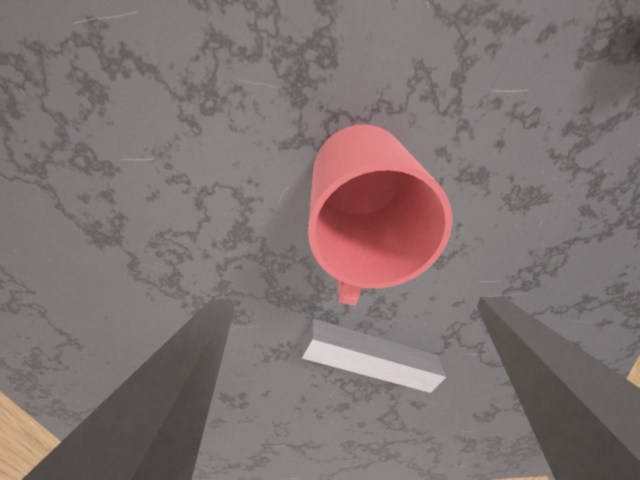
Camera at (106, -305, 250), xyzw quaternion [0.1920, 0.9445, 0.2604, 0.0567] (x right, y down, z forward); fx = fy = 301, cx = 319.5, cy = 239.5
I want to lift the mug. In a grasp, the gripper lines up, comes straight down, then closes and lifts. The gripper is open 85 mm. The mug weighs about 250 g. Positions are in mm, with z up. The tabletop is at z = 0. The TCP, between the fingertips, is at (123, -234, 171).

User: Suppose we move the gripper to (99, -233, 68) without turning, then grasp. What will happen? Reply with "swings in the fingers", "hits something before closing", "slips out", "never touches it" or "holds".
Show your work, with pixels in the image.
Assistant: Open fingertips: (308, 179) and (445, 176)
Their height above the table: 68 mm
Way in: clear.
The fingers overlap it by 35 mm from their tips.
Width at the pads: 75 mm
Once gripped, the pads press on it about 20° from head-on.
Weight: about 250 g
Center of mass: (363, 201), 26 mm horizontally from the middle of where it's gripped
The pads can hold that.
Answer: holds
